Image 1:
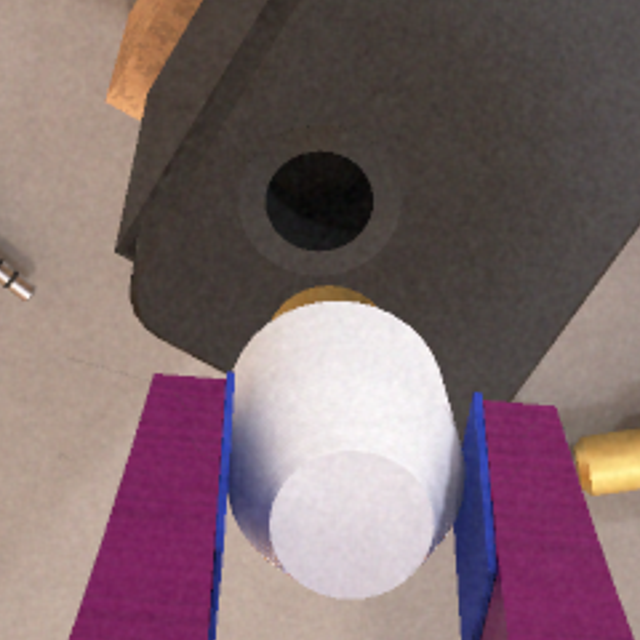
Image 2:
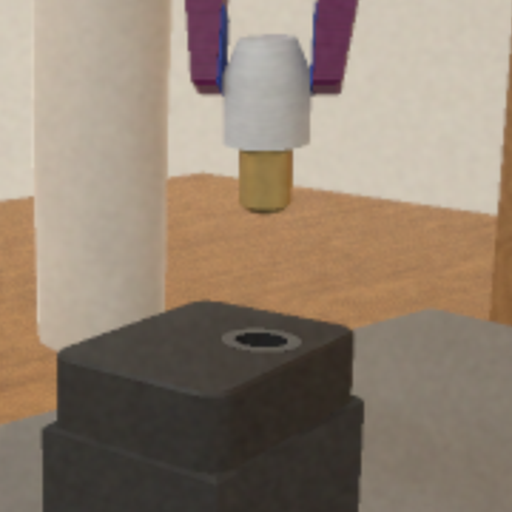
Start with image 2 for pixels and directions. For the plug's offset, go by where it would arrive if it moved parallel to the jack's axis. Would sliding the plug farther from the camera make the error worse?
Yes
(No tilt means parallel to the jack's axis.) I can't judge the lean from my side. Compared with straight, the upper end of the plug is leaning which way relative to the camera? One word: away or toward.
toward
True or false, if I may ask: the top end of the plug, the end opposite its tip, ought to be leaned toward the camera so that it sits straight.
False
